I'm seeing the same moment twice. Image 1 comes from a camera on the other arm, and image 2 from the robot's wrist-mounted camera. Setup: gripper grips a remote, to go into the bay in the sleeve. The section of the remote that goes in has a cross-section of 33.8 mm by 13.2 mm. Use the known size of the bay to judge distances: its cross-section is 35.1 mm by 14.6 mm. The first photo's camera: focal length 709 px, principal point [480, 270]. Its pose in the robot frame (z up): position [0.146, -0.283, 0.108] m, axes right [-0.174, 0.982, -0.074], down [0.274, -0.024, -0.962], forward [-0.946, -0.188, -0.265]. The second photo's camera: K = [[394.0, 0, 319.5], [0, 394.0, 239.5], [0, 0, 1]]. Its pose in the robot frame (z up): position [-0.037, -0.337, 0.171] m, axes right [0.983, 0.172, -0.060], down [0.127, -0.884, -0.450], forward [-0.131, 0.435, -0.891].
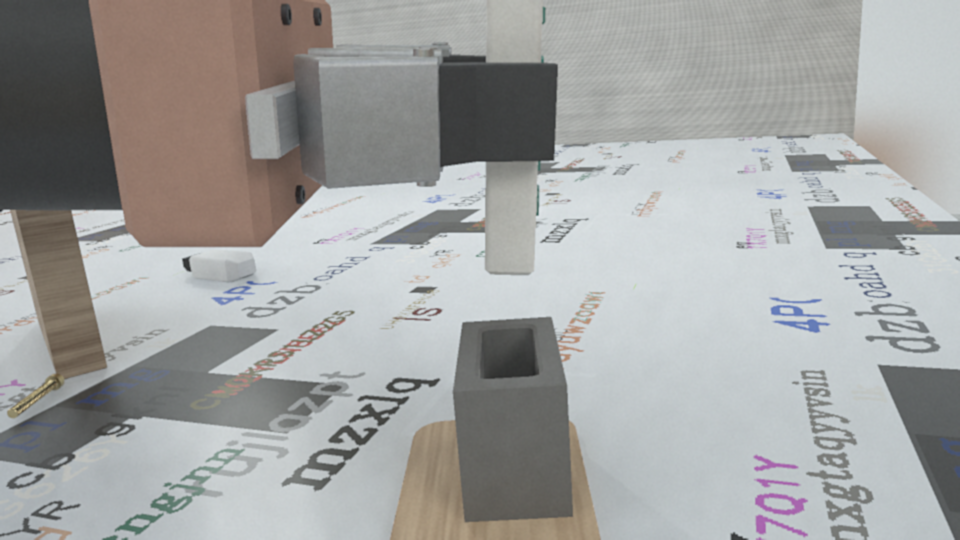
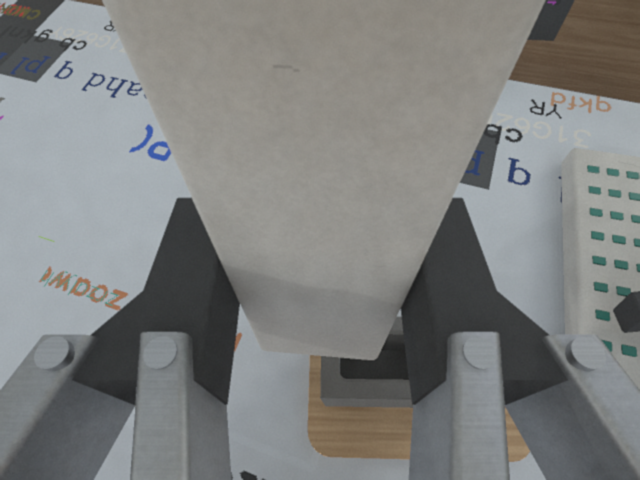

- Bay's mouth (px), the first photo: [508, 348]
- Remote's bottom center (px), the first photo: [511, 257]
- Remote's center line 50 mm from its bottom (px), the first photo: [515, 76]
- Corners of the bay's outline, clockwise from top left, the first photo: [481, 327], [532, 324], [539, 374], [478, 378]
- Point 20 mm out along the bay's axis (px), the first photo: [503, 275]
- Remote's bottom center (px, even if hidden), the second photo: [319, 334]
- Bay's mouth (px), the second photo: [392, 355]
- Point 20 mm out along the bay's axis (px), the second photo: [400, 342]
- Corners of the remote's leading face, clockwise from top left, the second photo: [269, 312], [373, 321], [373, 356], [264, 347]
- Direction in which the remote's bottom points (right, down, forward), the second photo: [0.00, 0.52, 0.85]
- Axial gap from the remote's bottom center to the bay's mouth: 18.7 mm
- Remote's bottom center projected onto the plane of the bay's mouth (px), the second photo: [323, 347]
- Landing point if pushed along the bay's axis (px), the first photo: [515, 319]
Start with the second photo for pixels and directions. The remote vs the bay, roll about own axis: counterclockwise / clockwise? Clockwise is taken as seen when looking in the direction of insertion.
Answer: Clockwise
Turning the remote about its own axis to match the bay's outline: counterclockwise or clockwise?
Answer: Counterclockwise
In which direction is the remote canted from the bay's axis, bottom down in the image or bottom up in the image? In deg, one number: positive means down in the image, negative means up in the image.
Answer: 5
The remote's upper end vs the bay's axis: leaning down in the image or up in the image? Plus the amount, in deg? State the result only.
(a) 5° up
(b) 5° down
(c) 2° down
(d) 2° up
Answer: a
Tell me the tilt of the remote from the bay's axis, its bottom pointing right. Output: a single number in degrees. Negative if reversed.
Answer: -3
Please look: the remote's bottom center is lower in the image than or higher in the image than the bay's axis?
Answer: Higher
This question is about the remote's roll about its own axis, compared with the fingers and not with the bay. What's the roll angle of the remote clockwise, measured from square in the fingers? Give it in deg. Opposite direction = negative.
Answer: 5
